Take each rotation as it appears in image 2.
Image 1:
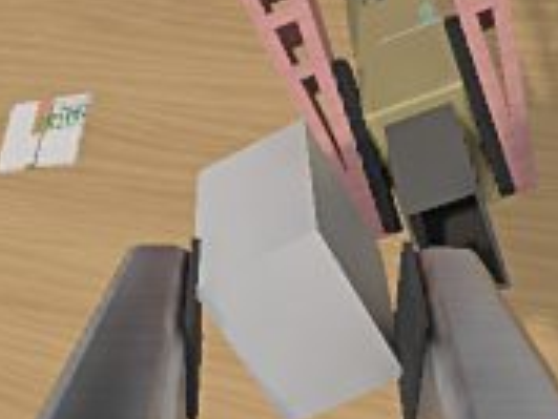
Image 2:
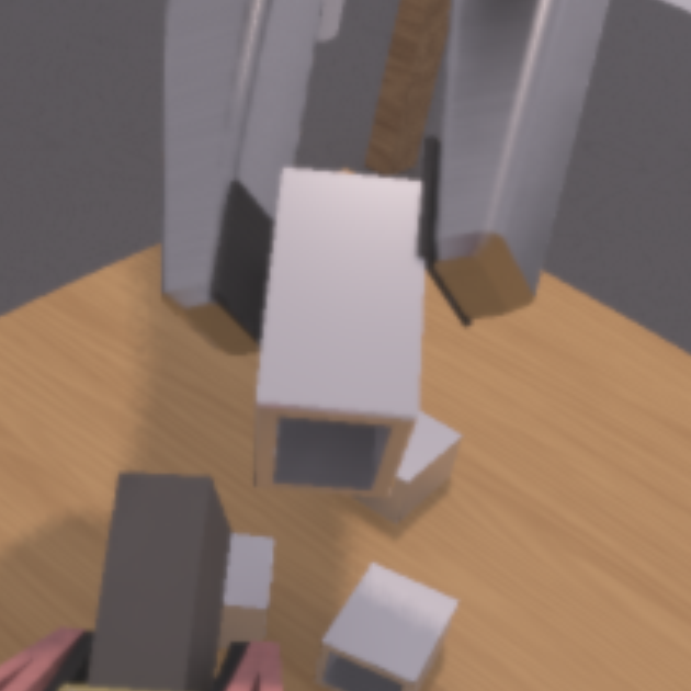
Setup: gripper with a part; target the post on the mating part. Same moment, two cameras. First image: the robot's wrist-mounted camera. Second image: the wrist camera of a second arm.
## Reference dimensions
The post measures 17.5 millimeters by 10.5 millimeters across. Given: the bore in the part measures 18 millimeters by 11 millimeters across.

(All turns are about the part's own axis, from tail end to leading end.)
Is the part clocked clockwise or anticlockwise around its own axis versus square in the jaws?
Clockwise
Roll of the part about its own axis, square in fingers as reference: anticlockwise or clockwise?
Clockwise
